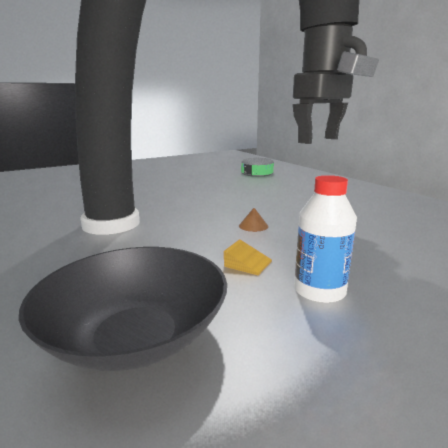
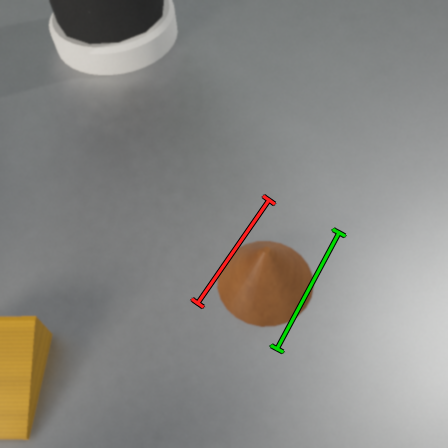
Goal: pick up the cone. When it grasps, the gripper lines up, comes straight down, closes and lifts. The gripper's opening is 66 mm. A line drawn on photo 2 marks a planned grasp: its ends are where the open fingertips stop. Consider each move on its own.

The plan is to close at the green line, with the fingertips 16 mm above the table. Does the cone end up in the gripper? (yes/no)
no

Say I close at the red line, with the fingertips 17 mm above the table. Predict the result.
It slips out as the fingers close.
